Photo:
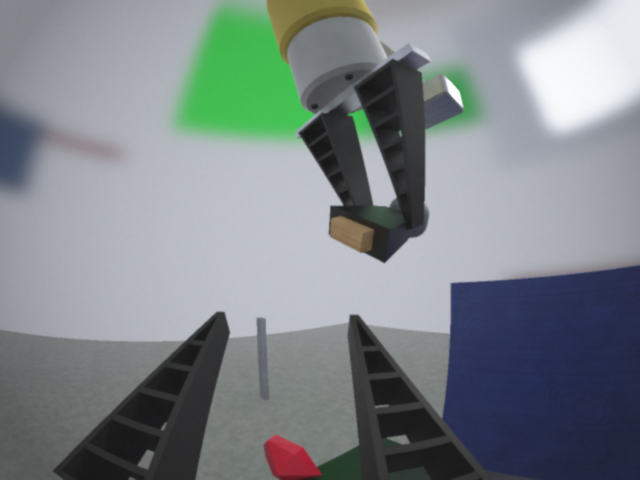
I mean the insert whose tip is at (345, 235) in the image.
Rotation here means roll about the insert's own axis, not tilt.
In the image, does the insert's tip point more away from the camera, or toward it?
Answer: toward

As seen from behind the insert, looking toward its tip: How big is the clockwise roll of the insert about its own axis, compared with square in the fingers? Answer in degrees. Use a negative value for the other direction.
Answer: -28

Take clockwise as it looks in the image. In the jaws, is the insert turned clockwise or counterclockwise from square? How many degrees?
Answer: clockwise, 28°

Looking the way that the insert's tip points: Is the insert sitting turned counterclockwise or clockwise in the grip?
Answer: counterclockwise
